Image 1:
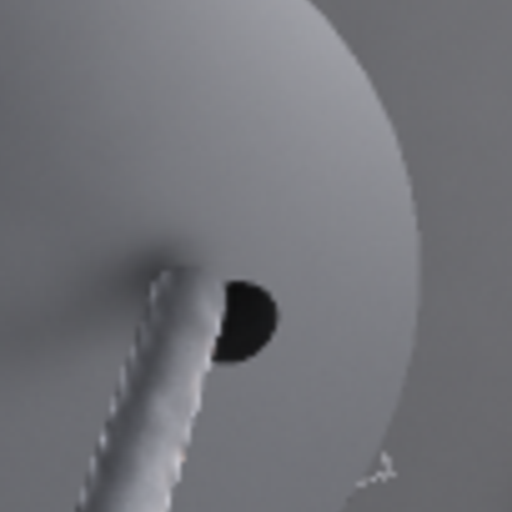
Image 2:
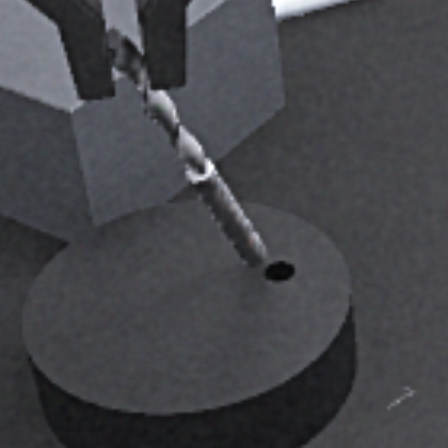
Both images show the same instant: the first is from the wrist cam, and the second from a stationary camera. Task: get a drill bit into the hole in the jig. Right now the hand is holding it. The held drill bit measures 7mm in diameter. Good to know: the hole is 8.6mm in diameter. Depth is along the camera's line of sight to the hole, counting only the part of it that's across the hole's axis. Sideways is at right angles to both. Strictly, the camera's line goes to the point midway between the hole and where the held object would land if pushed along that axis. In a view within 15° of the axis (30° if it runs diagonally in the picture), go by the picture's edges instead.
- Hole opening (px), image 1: (233, 323)
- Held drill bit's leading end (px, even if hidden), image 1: (190, 293)
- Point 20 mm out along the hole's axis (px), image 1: (278, 415)
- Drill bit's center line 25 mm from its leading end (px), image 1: (138, 458)
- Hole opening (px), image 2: (279, 271)
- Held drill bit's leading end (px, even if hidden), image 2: (256, 257)
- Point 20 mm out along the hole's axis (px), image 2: (271, 211)
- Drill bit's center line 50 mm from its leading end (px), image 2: (182, 144)
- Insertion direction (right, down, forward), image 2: [0.07, 0.76, 0.65]
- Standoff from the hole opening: 2.8 mm
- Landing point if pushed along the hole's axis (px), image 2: (257, 266)
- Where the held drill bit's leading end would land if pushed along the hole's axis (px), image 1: (185, 282)
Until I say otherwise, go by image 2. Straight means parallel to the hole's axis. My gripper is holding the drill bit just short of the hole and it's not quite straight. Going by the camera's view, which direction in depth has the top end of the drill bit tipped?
Toward the camera
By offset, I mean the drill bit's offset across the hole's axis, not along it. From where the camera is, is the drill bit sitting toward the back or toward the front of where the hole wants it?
back
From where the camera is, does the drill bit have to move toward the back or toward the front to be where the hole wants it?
front
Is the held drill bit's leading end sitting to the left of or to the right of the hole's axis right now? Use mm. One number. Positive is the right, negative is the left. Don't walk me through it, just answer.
-5.5
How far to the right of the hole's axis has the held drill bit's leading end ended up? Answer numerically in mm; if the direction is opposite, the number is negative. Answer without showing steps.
-5.5
